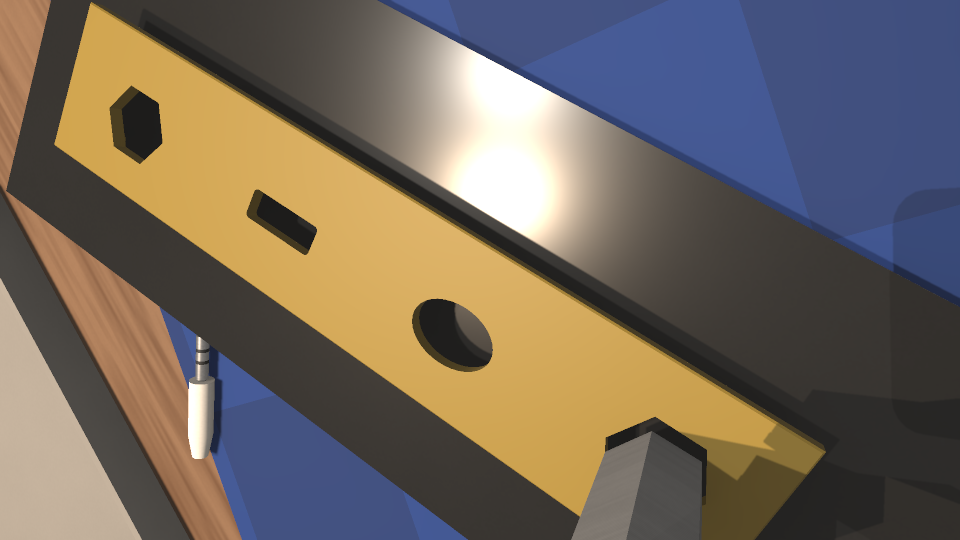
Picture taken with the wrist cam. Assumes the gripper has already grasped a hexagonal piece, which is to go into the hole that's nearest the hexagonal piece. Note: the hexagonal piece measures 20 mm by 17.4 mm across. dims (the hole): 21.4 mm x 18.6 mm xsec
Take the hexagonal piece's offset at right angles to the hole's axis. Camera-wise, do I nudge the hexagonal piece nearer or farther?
nearer

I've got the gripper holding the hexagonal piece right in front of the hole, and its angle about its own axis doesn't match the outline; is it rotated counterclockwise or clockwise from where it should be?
It's rotated 2° counterclockwise from where it should be.

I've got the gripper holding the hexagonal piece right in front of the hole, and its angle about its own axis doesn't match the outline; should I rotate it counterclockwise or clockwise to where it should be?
Rotate it 2° clockwise.

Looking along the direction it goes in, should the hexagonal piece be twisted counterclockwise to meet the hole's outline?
No.
